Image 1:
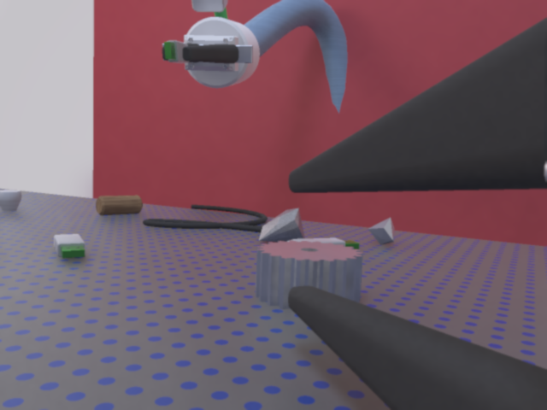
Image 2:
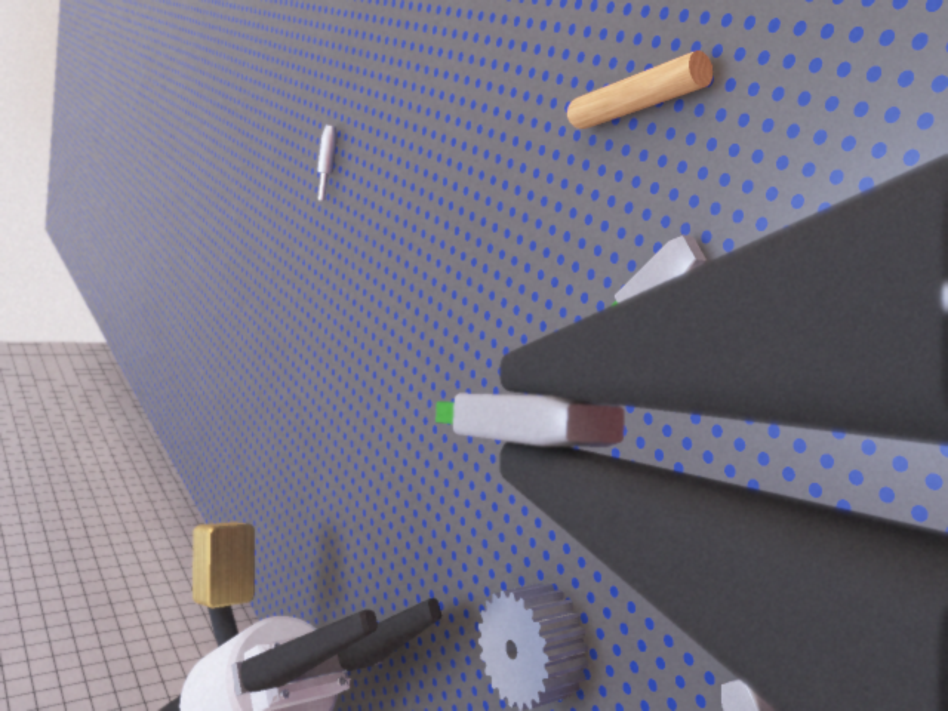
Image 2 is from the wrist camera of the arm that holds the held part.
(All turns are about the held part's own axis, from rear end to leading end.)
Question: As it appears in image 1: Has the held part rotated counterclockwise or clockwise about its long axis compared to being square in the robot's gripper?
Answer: counterclockwise
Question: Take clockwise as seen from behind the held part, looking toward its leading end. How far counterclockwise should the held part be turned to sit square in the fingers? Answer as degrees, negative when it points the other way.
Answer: 4
